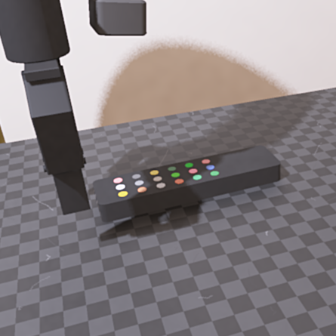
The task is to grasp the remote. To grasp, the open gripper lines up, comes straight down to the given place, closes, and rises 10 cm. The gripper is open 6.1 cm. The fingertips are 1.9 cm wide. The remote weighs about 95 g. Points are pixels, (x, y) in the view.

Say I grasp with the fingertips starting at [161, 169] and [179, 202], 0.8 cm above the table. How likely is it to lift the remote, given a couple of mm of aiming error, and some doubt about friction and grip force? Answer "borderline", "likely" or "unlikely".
likely
